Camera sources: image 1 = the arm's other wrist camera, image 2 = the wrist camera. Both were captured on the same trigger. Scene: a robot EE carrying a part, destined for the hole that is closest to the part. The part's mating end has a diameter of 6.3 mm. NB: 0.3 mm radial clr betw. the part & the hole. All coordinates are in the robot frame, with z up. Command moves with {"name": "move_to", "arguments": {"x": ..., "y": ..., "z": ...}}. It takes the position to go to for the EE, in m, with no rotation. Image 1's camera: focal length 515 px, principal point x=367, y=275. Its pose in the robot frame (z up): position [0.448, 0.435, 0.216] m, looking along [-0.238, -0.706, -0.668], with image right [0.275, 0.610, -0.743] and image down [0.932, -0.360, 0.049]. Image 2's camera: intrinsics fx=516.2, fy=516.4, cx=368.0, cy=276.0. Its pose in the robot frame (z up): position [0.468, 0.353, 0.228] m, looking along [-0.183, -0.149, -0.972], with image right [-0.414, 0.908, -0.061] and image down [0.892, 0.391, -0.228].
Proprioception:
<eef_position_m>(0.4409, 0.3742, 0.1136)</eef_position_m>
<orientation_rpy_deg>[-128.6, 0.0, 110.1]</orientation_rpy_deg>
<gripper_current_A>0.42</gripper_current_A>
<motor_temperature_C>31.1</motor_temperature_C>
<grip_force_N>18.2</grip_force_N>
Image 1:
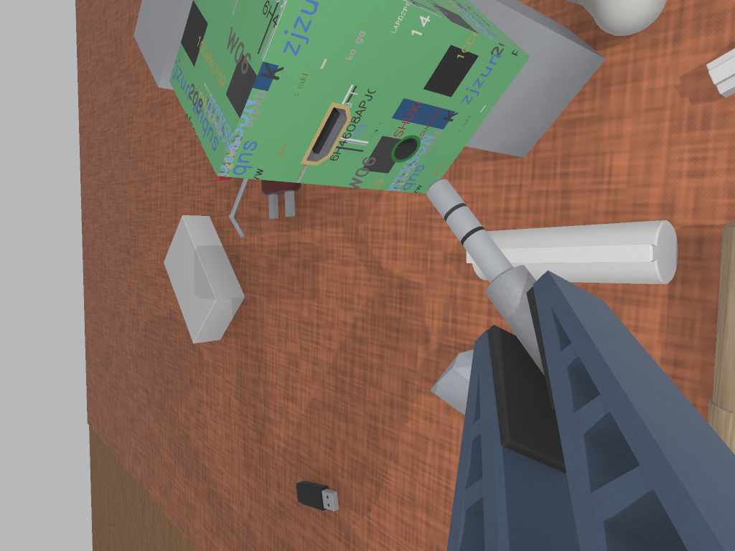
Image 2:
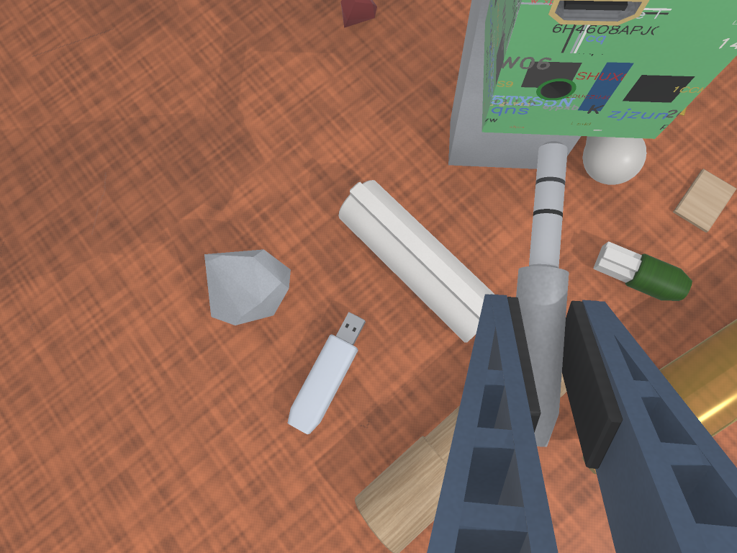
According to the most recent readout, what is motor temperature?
31.1 C

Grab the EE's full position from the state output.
(0.4409, 0.3742, 0.1136)
